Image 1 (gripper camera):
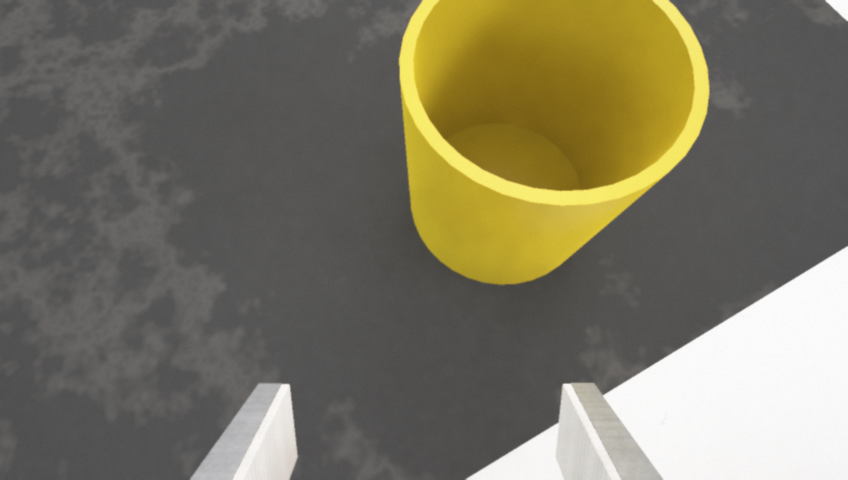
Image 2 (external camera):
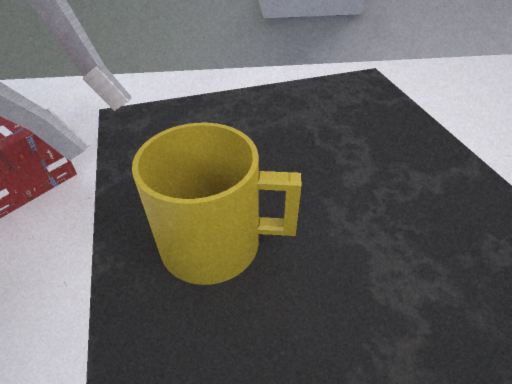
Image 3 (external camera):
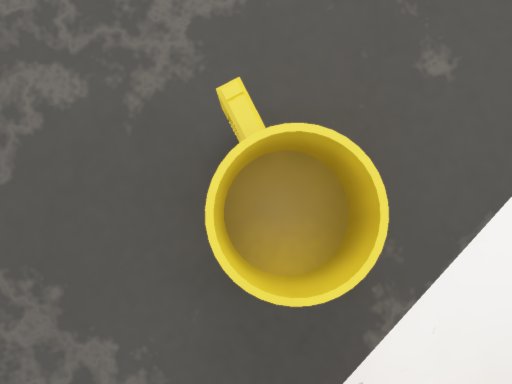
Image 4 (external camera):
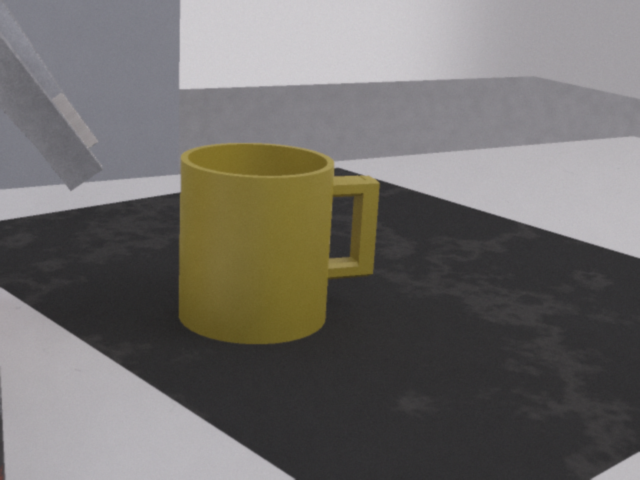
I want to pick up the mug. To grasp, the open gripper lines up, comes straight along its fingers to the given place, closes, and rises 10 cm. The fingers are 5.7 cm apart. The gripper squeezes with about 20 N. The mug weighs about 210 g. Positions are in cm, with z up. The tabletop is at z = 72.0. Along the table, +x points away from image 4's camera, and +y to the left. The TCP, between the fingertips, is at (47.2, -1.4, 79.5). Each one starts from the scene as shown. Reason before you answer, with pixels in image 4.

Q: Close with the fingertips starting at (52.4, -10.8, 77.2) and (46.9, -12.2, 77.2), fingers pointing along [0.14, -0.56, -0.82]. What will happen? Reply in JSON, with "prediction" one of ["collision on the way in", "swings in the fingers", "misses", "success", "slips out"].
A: Open fingertips: (269, 190) and (291, 218)
Their height above the table: 5.2 cm
Way in: clear.
The fingers overlap it by 4.6 cm from their tips.
Width at the pads: 1.5 cm
Once gripped, the pads press on it head-on.
Weight: about 210 g
Center of mass: (265, 249)
The pads can hold that.
Answer: {"prediction": "success"}

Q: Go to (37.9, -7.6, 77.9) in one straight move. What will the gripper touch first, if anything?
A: Path of the gripper's tip: (85, 163) to (180, 256)
Height above the table: 7.5 cm to 5.9 cm
Nothing is in the way.
Answer: Nothing

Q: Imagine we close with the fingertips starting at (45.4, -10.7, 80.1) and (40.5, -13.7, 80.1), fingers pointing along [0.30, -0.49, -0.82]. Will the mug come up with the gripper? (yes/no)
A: Open fingertips: (262, 171) and (322, 199)
Their height above the table: 8.1 cm
Way in: clear.
The fingers overlap it by 1.2 cm from their tips.
Width at the pads: 0.7 cm
Once gripped, the pads press on it about 15° from head-on.
Weight: about 210 g
Center of mass: (265, 249)
The pads can hold that.
Answer: yes

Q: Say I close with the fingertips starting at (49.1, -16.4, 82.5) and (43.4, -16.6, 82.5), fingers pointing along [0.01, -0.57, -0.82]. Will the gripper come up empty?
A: Open fingertips: (376, 116) and (385, 138)
Their height above the table: 10.5 cm
Way in: clear.
Between the pads: nothing. They close 2.5 cm to the side of it.
Answer: Yes.

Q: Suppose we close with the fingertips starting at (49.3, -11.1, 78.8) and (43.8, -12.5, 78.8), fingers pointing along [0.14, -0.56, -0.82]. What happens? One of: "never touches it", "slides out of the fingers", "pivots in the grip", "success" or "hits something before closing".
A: Open fingertips: (273, 176) and (296, 204)
Their height above the table: 6.8 cm
Way in: a finger hits the mug at (231, 144).
Answer: hits something before closing

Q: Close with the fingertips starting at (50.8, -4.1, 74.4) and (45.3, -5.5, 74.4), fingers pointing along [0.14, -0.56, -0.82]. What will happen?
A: Open fingertips: (149, 238) and (158, 272)
Their height above the table: 2.4 cm
Way in: clear.
Between the pads: nothing. They close 0.4 cm to the side of it.
Answer: The fingers miss it, and close on air.
